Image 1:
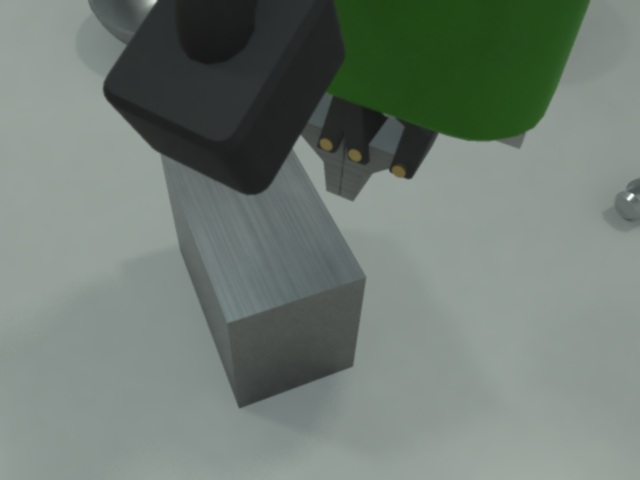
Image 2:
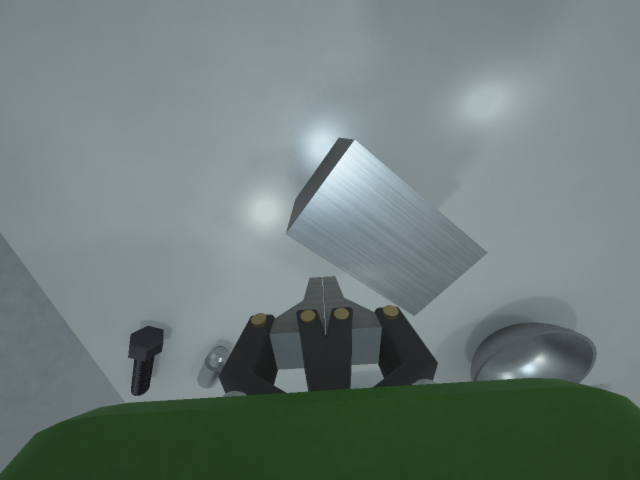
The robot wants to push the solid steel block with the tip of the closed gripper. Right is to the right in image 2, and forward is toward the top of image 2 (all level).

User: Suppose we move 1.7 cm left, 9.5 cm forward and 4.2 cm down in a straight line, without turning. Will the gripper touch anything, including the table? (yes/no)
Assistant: no
